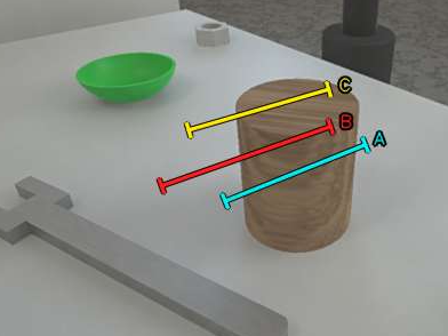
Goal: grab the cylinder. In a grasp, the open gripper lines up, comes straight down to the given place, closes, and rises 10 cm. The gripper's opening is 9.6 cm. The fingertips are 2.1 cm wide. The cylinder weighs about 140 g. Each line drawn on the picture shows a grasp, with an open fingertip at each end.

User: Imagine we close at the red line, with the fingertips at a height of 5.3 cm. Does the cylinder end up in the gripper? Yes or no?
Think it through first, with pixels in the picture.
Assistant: Open fingertips: (161, 185) and (330, 126)
Way in: a finger hits the cylinder at (344, 100).
Answer: No
